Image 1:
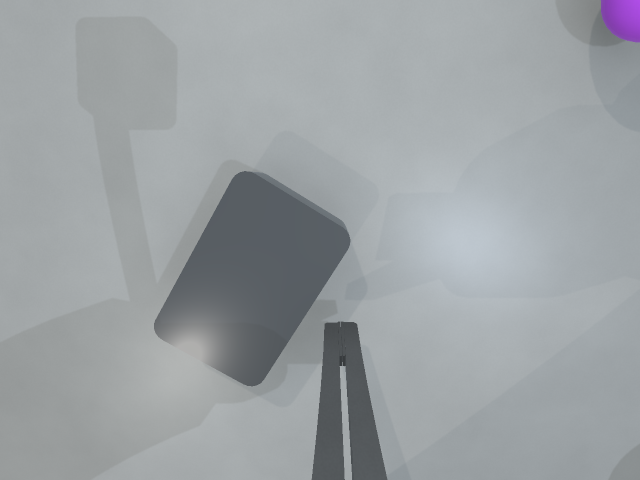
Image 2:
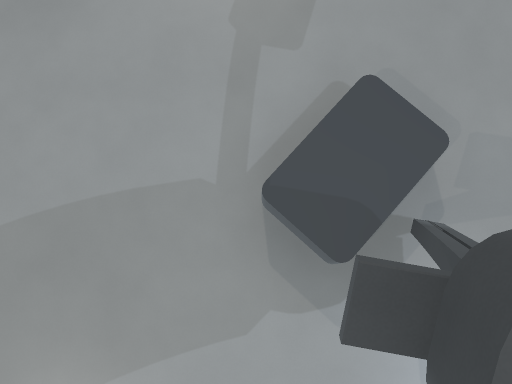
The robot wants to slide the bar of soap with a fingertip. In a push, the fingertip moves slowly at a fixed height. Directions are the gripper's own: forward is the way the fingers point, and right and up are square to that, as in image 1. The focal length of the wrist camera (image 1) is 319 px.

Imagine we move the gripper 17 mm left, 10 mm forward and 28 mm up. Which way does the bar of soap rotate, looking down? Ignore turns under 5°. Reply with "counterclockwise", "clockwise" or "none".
counterclockwise

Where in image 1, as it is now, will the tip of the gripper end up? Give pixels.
(305, 270)

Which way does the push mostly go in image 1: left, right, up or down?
up

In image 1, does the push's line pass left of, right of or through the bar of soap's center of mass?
Right of it

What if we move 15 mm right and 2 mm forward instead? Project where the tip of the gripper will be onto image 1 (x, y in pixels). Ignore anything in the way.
(370, 324)

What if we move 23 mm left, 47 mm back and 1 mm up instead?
(285, 417)

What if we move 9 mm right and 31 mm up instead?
(361, 277)
